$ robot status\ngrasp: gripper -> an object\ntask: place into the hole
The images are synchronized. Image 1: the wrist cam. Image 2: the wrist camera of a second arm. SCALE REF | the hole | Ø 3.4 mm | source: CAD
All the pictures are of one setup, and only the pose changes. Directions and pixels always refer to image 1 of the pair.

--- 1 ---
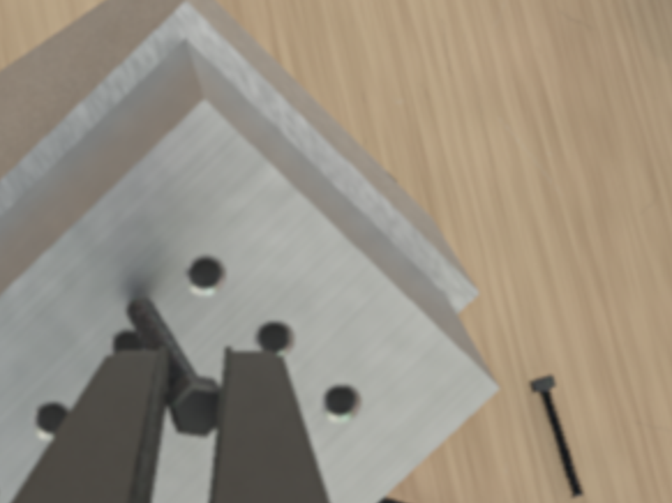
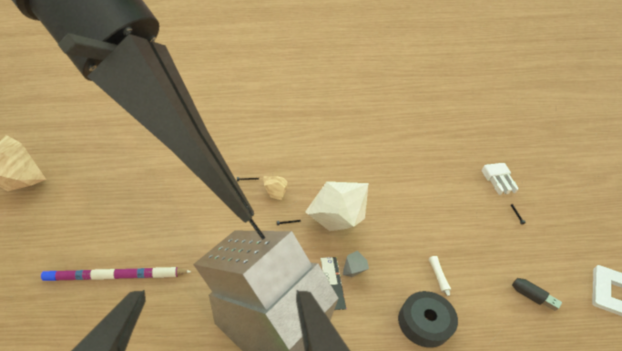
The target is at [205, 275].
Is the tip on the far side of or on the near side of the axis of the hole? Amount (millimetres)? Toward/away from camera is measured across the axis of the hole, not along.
Far side, 2 mm
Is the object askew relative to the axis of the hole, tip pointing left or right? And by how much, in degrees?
Left, 9°
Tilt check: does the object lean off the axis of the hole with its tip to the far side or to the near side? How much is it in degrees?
Near side, 2°

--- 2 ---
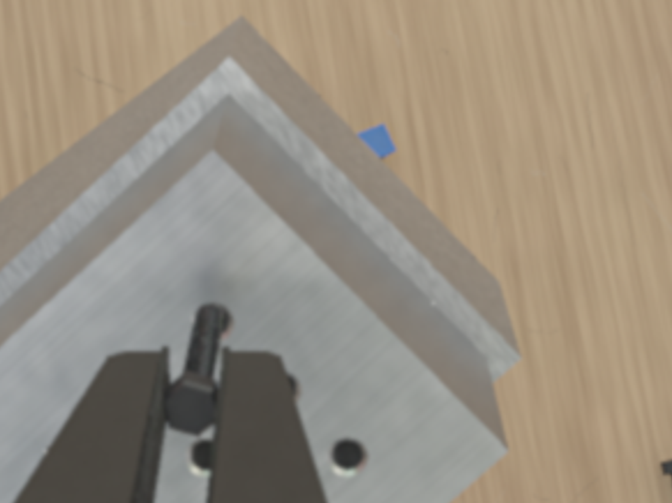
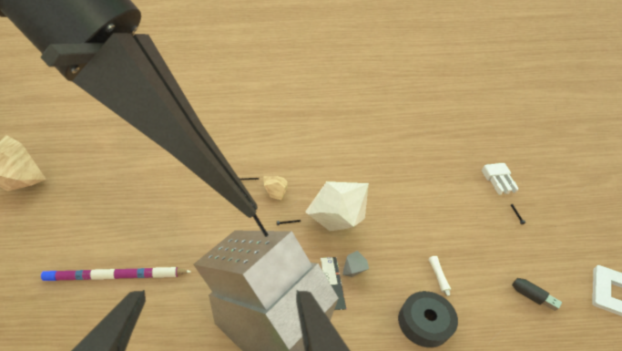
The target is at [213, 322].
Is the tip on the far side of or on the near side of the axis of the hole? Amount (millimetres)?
Near side, 2 mm
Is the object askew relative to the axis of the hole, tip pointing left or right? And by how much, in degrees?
0°
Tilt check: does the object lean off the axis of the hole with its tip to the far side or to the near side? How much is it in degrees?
0°
